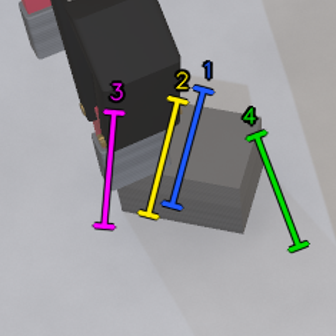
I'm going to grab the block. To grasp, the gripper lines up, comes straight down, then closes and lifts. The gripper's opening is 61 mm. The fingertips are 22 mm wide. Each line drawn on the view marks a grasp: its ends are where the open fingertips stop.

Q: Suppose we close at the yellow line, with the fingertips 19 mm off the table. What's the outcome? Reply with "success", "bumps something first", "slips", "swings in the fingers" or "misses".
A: success
